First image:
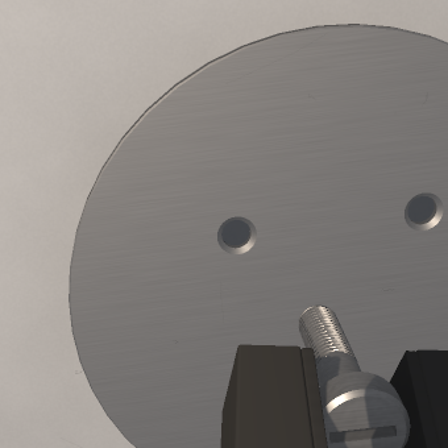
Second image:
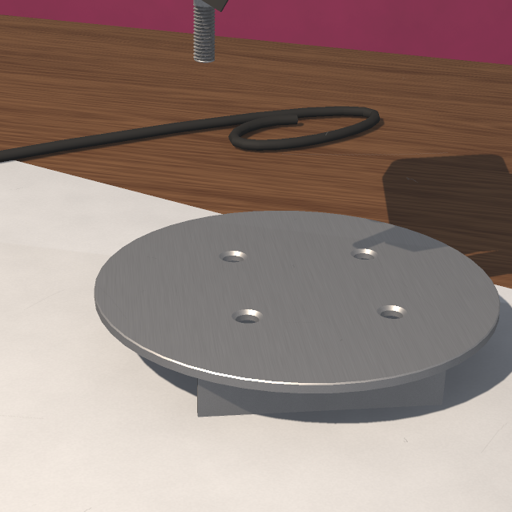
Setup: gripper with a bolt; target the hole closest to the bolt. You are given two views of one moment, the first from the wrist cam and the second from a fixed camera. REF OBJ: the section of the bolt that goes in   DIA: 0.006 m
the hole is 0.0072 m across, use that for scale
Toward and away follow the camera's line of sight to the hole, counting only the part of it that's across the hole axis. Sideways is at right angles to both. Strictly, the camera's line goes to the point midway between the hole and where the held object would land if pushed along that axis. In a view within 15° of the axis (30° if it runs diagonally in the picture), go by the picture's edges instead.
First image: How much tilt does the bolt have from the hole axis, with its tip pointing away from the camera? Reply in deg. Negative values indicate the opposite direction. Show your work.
Tip at [317, 322]
30 mm back along its center line: [361, 429]
If it were straight, that would be at [370, 429]
The difference has a component of 3.4 px toward the camera
At about 7.06 px/mm, that's 3.4 / 7.06 = 0.5 mm
Its back end leans asin(0.5 / 30) = 1° that way, so its tip points away from the camera
Answer: 1

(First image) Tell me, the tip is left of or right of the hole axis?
Right

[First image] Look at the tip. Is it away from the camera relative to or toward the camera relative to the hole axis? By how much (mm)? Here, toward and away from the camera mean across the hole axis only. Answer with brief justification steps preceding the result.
The first image: tip at [317, 322], hole at [237, 235]
The second image: tip at [204, 59], hole at [247, 316]
Let g be the gap along the axis, d the offset away from the first image's camera, and s the offset to the right in the first image
s ≈ 7.3 mm
In the first image it looks 16.4 mm out along the axis: 0.35 g + 0.93 d - 0.05 s = 16.4
In the second image it looks 70.8 mm out along the axis: 0.89 g + 0.18 d + 0.41 s = 70.8
Solving: g = 78.5 mm, d = -11.5 mm
Answer: 11.5 mm toward
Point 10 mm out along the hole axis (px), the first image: [242, 250]
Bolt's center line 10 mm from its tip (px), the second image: [204, 24]
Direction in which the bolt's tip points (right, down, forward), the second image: [-0.08, 0.88, 0.47]
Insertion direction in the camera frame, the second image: [-0.08, 0.90, 0.43]
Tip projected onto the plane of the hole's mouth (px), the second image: [203, 312]
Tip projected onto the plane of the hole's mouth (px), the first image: [247, 180]
